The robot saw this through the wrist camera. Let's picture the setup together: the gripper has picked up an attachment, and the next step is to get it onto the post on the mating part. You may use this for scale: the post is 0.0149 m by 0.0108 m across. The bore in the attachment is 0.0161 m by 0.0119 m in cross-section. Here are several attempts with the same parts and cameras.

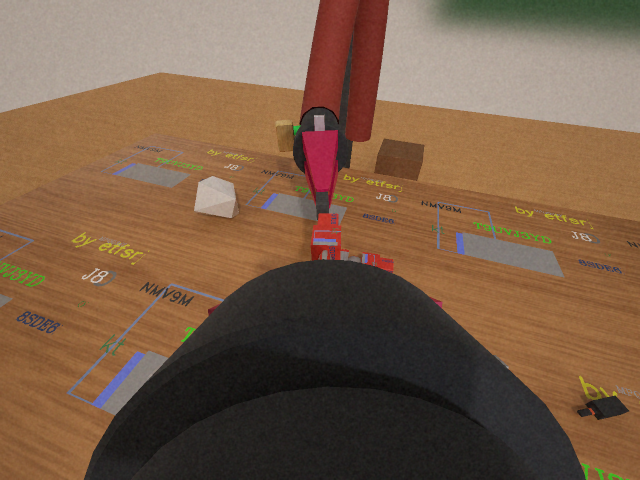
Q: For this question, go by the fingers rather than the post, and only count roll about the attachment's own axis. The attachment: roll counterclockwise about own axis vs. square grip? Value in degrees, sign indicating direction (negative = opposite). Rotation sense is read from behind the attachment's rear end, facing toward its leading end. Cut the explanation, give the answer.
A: 0
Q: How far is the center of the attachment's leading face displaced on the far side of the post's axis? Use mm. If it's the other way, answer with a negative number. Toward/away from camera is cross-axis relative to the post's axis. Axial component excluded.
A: -0.1
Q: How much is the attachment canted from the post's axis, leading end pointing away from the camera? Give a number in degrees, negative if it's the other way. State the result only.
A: -4
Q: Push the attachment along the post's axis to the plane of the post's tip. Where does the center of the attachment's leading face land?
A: x=327, y=212

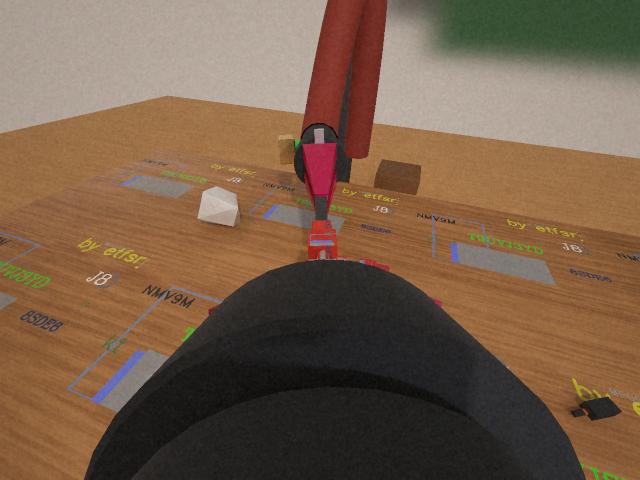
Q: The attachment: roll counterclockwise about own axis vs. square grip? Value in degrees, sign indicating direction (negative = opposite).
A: 0
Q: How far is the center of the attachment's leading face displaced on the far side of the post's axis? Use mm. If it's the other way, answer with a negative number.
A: 0.0
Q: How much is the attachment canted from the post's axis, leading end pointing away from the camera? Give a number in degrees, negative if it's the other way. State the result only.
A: 0
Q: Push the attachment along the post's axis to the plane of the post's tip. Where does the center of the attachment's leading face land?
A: x=321, y=214

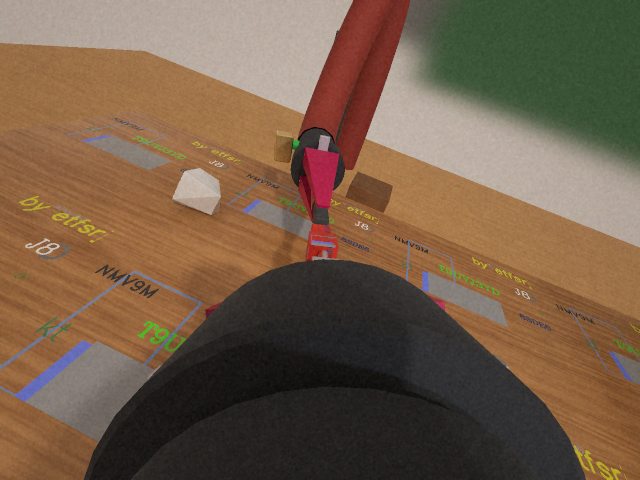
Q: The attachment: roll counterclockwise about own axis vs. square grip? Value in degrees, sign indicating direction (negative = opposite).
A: -11
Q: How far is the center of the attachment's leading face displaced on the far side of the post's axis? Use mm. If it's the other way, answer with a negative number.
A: -0.6
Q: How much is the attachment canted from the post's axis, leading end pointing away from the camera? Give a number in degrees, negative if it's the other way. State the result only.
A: 5
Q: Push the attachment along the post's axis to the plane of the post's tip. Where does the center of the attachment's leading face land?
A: x=319, y=227

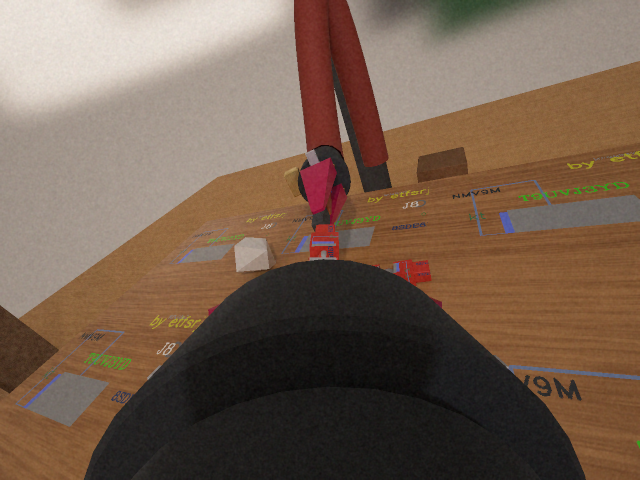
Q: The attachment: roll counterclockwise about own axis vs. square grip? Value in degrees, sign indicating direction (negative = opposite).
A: 0
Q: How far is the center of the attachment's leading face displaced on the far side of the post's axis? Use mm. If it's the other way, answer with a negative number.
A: -1.5
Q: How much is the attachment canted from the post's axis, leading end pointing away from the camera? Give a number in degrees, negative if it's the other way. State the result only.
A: -1
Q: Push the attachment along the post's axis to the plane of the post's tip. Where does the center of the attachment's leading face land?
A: x=325, y=228

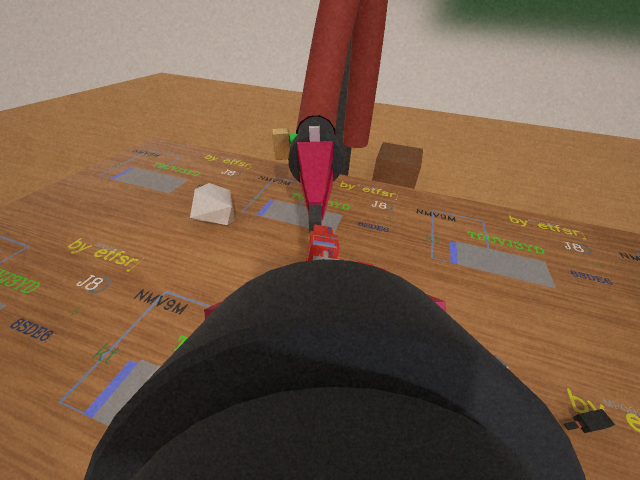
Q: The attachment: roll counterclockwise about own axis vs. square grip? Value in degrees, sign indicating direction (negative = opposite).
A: -13
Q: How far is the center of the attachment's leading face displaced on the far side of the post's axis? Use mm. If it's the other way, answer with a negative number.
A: 2.2
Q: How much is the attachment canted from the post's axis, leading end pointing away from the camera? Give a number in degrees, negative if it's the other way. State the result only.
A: 10
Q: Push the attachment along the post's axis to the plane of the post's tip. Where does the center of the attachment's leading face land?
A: x=320, y=227

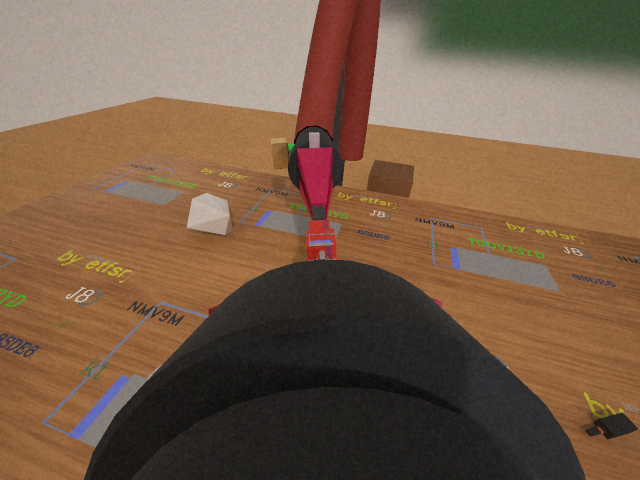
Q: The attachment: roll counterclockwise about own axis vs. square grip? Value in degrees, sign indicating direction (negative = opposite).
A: 0
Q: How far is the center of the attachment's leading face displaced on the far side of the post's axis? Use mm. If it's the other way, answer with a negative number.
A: 0.0
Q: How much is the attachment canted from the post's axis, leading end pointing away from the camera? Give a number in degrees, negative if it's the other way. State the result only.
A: 0
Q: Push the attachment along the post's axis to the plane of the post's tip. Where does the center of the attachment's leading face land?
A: x=319, y=226
